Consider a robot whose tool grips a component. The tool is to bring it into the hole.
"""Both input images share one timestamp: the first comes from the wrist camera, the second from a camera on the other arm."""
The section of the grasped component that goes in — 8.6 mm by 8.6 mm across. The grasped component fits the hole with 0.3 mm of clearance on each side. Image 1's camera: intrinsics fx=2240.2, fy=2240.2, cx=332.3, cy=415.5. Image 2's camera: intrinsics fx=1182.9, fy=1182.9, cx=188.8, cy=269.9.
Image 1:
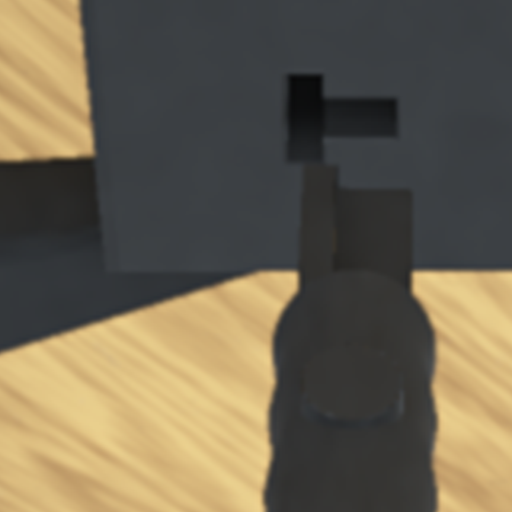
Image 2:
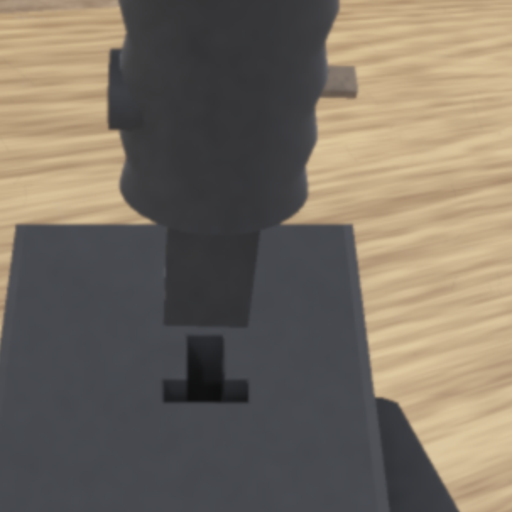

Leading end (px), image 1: (357, 203)
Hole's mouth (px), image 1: (340, 119)
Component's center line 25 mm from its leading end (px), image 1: (352, 442)
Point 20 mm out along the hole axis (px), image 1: (341, 285)
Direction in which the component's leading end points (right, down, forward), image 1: [0.02, -0.75, 0.66]
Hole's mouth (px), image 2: (205, 367)
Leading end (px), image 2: (205, 295)
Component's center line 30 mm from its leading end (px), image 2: (223, 72)
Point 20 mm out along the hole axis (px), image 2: (207, 243)
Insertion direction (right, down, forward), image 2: [0.00, 0.66, 0.75]
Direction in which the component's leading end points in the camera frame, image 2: [-0.04, 0.65, 0.76]
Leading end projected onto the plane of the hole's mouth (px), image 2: (204, 357)
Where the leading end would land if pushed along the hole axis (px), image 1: (357, 118)
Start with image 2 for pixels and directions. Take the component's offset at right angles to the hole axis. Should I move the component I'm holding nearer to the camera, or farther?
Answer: I should move it nearer.
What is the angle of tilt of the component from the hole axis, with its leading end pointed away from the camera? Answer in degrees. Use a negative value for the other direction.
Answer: 1.2
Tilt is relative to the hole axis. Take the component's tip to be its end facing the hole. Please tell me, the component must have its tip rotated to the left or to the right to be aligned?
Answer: To the right.
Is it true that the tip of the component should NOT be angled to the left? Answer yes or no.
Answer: yes
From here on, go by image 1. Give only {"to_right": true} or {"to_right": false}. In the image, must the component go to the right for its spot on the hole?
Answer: {"to_right": false}
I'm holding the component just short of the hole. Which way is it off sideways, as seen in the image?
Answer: Right.
